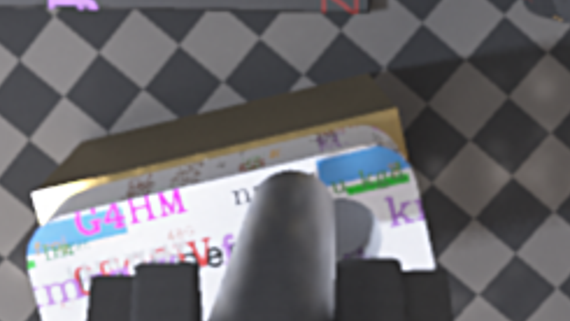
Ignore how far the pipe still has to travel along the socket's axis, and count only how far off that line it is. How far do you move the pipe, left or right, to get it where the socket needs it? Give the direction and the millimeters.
7.6 mm right
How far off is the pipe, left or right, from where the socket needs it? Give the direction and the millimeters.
7.6 mm left
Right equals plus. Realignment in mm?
7.6 mm
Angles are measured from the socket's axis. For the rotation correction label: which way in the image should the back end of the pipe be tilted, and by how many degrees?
Right, 3°
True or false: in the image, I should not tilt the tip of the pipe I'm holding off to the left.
False
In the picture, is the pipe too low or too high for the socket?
It's too high in the picture.
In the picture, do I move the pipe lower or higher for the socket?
Move it lower in the picture.
